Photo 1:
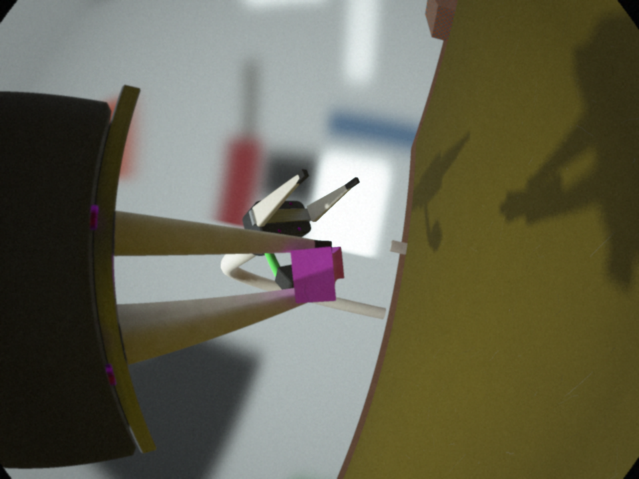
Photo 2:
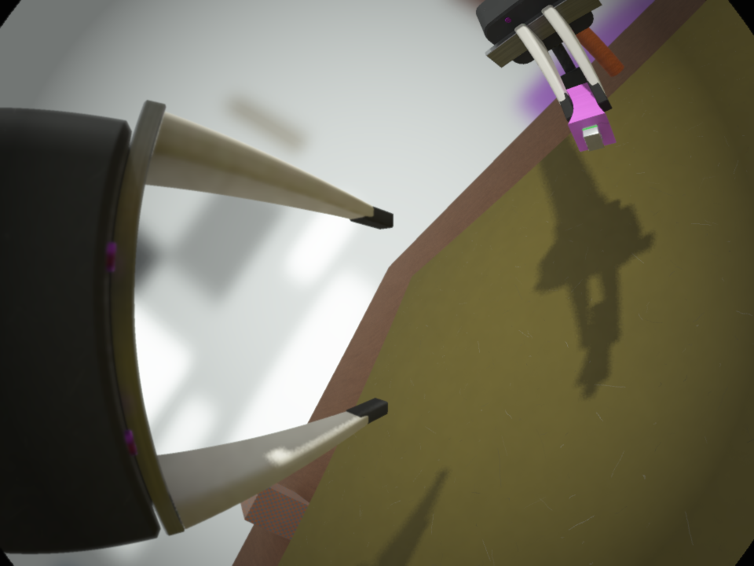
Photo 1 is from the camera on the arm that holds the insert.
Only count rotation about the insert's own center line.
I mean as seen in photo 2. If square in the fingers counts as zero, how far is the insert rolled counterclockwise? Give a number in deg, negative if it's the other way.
-7
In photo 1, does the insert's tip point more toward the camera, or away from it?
away
